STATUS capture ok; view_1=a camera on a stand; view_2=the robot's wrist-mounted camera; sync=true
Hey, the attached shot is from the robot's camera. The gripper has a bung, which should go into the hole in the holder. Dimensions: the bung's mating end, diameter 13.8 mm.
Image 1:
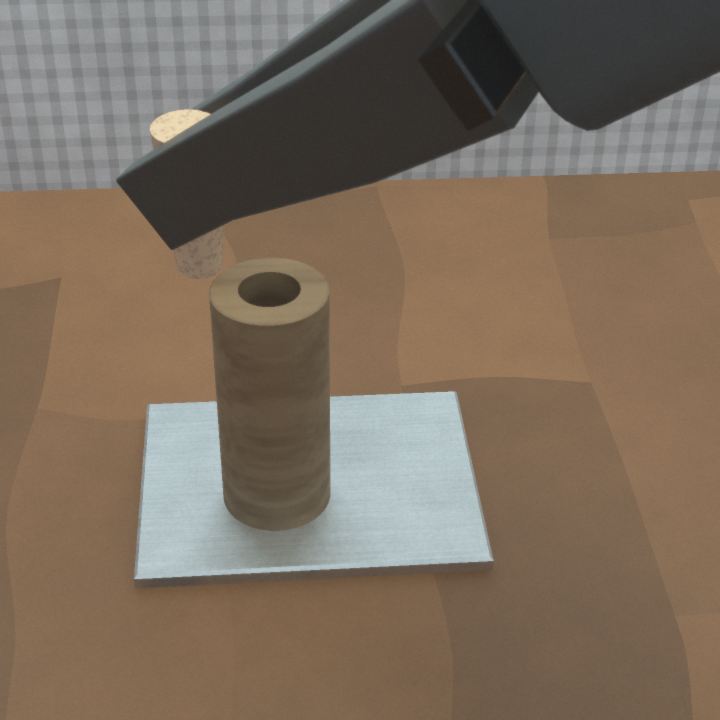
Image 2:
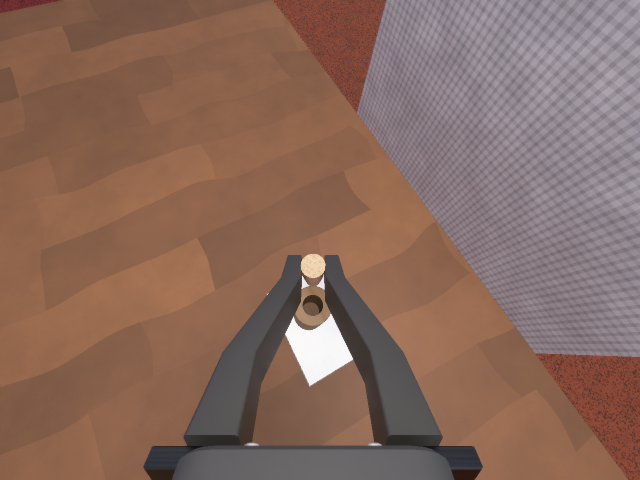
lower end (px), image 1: (200, 265)
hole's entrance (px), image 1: (269, 289)
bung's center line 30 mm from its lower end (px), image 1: (187, 153)
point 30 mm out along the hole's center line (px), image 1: (264, 172)
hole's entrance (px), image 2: (312, 305)
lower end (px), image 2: (313, 279)
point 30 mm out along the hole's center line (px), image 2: (315, 298)
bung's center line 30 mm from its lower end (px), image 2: (313, 268)
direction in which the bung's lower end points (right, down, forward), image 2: [0.00, 0.37, 0.93]
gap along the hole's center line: 1.5 mm
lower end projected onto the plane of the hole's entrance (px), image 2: (312, 279)
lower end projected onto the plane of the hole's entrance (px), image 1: (200, 271)
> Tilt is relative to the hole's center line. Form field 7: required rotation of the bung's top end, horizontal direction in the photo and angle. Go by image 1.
Right, 2°
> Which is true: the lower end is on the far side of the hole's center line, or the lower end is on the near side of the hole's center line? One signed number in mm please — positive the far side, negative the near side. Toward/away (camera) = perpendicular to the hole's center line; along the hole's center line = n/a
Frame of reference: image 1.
8.9
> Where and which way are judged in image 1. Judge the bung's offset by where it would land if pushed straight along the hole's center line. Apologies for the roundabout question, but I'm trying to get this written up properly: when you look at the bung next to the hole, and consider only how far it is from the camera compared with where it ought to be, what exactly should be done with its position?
Move it closer to the camera
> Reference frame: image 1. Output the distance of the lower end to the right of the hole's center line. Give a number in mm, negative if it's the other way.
-15.5
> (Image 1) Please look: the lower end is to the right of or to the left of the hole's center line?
left
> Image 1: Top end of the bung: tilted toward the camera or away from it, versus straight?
Toward
